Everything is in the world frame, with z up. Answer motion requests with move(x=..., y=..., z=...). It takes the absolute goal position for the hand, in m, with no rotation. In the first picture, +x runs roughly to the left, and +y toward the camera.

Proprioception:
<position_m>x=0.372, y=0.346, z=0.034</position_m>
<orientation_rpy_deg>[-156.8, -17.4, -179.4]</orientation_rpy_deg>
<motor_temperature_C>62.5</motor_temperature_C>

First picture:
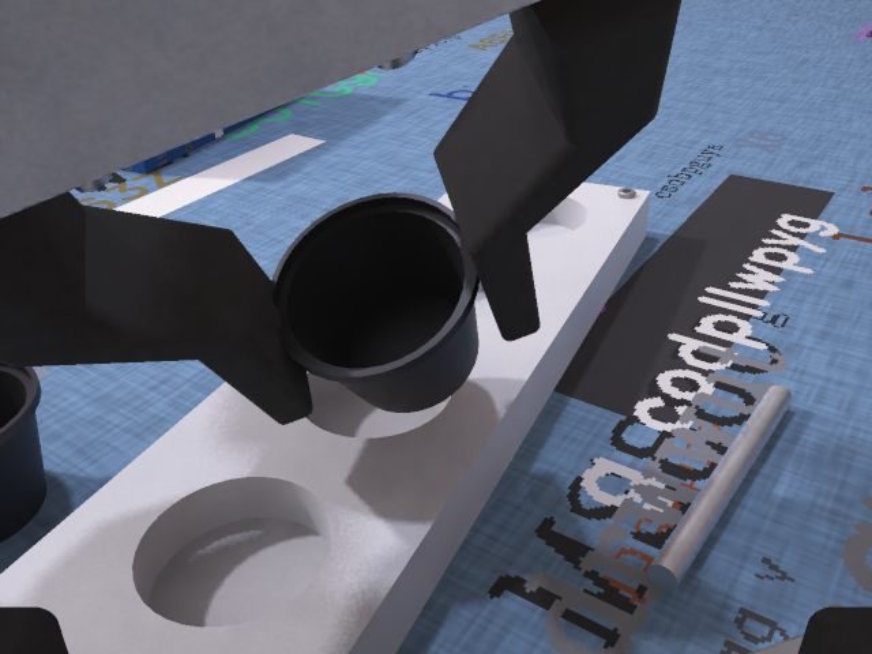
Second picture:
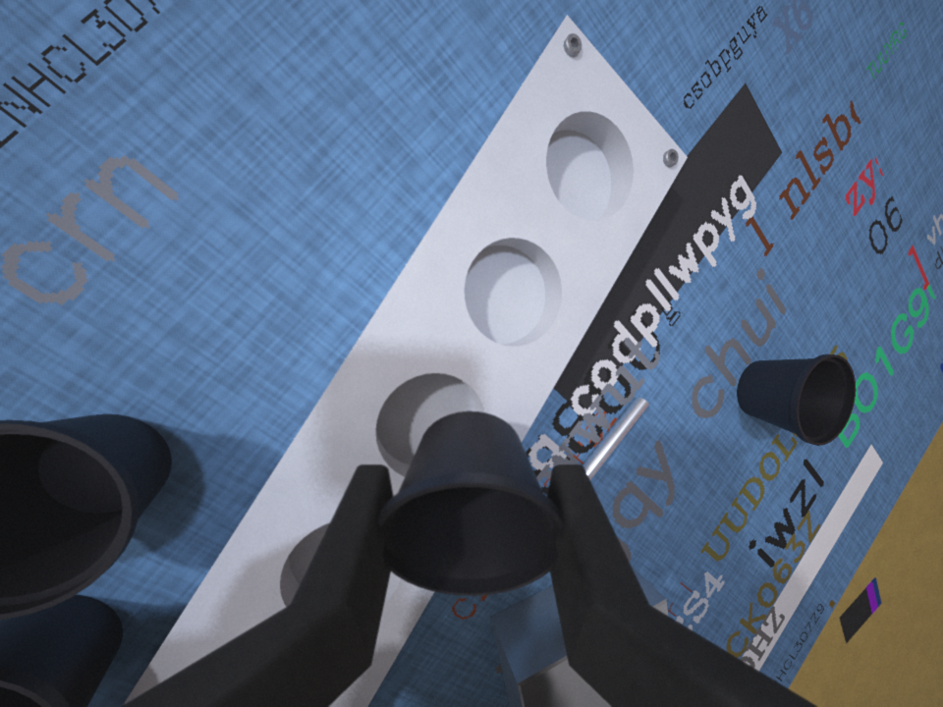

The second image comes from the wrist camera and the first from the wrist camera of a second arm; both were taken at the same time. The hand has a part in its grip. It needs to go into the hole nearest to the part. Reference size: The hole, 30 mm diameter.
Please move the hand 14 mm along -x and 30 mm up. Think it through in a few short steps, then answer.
Now at x=0.372, y=0.346, z=0.034
Move by x=-0.014, y=0.000, z=0.030
x: 0.372 - 0.014 = 0.358
y: 0.346 + 0.000 = 0.346
z: 0.034 + 0.030 = 0.064
Answer: move(x=0.358, y=0.346, z=0.064)
